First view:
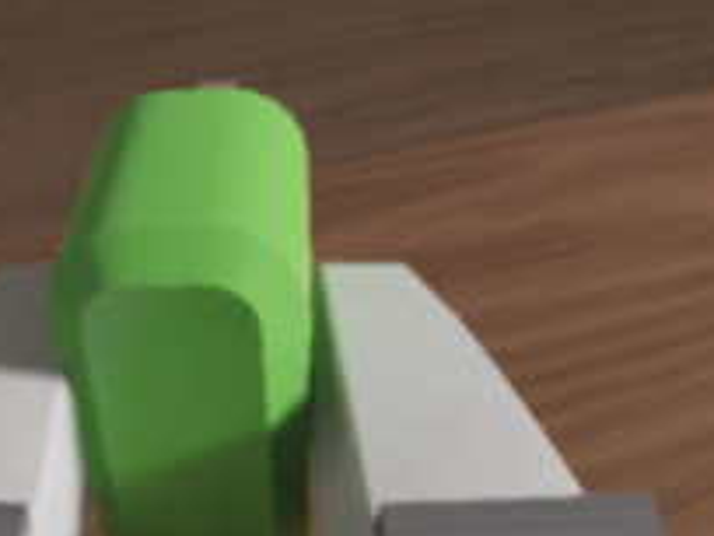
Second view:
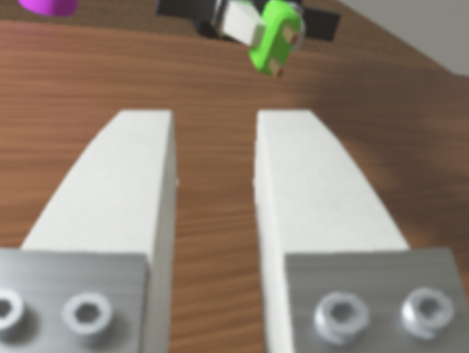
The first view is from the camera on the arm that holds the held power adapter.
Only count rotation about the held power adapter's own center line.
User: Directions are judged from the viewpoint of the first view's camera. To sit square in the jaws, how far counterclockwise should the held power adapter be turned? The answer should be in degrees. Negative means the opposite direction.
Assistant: -5
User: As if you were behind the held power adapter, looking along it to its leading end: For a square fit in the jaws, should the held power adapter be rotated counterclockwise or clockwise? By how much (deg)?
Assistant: 5 degrees clockwise
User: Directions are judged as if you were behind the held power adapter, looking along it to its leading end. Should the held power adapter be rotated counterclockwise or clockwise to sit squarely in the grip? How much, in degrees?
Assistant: 5 degrees clockwise
